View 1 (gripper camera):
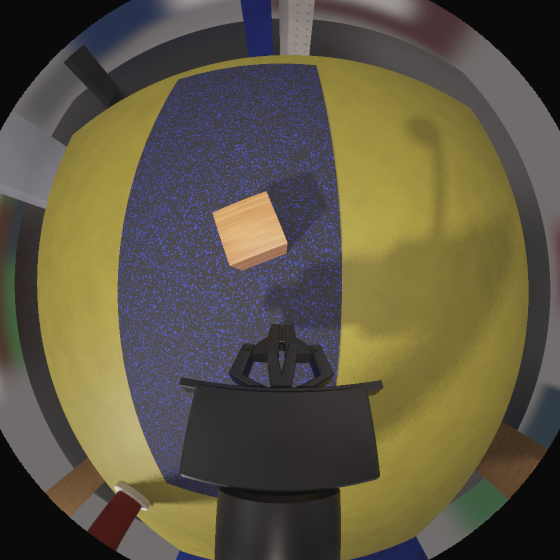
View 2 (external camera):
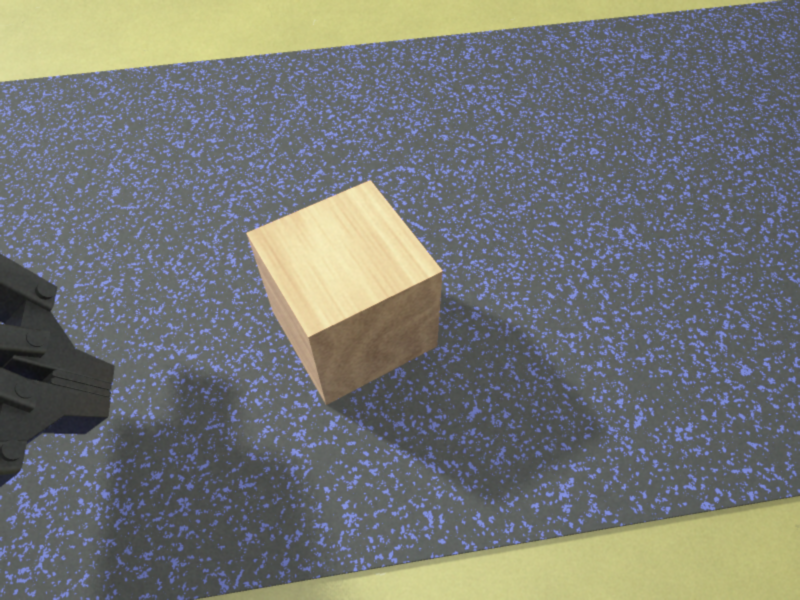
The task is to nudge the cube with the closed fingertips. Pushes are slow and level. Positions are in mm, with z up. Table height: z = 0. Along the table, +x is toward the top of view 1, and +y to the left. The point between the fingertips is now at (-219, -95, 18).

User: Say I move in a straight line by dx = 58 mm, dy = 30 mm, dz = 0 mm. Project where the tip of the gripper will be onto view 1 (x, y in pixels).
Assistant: (242, 251)

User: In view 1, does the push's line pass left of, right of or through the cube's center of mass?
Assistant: Left of it

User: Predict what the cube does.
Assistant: It slides, and turns clockwise by about 25° (seen from above).

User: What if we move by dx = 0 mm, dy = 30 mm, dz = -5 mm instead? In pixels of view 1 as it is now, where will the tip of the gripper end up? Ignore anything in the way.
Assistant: (243, 327)

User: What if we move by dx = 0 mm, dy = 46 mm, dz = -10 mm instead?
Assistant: (225, 325)

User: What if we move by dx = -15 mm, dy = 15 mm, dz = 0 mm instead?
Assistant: (262, 348)

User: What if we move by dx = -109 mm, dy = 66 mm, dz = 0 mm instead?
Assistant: (212, 433)
